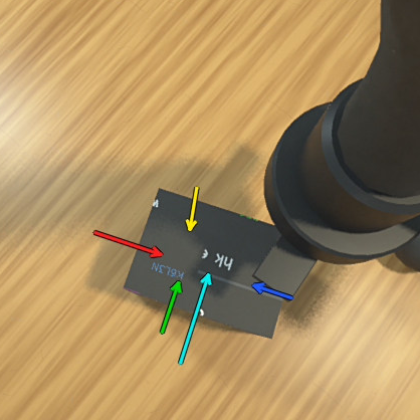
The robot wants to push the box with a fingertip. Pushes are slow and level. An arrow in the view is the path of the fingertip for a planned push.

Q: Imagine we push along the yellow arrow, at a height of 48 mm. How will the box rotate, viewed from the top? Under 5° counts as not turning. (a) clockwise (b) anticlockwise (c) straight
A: b

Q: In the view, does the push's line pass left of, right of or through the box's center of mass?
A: Left of it

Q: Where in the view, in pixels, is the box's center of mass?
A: [210, 267]

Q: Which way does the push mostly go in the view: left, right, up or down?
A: down
